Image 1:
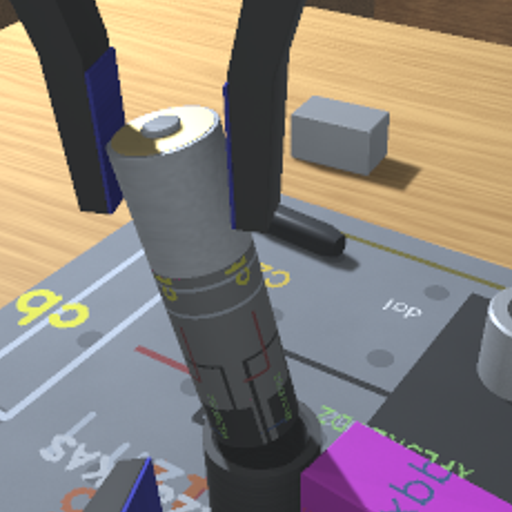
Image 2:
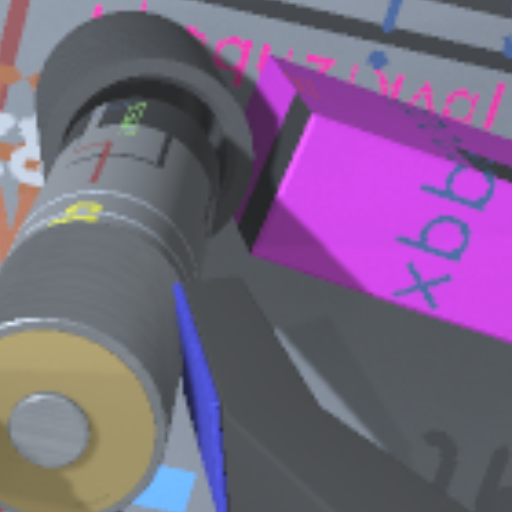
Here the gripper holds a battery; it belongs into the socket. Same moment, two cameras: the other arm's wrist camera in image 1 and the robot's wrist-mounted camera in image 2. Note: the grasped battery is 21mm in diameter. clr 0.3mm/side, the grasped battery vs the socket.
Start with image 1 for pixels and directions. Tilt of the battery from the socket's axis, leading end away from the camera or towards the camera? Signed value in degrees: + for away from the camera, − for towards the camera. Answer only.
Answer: -3

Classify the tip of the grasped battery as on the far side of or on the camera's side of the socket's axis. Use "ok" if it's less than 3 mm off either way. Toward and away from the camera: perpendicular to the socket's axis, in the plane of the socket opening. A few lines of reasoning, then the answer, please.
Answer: Image 1: leading end at [254, 416], socket at [262, 432]
Image 2: leading end at [138, 174], socket at [147, 161]
Let g be the gap along the axis, d the offset away from image 1's camera, and s the offset to the right in image 1
s ≈ -1.6 mm
In image 1 it looks 3.7 mm out along the axis: 0.7 g + 0.71 d = 3.7
In image 2 it looks 1.2 mm out along the axis: 0.31 g - 0.95 d - 0.06 s = 1.2
Solving: g = 4.9 mm, d = 0.4 mm
Answer: ok

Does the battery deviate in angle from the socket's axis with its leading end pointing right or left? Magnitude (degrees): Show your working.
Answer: Leading end at [254, 416]
50 mm back along its center line: [193, 228]
If it were straight, that would be at [245, 229]
The difference has a component of 52.3 px left
At about 5.25 px/mm, that's 52.3 / 5.25 = 10.0 mm
Its back end leans asin(10.0 / 50) = 12° that way, so its leading end points right
Answer: right, 12 degrees
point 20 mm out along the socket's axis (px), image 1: [259, 368]
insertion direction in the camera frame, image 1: [-0.02, 0.73, 0.68]
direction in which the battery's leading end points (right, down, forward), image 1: [0.19, 0.74, 0.64]
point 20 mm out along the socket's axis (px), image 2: [163, 210]
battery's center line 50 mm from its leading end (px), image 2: [82, 333]
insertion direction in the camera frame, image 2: [0.00, -0.33, 0.94]
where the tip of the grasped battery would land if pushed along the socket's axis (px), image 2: [135, 163]
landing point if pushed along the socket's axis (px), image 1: [255, 431]
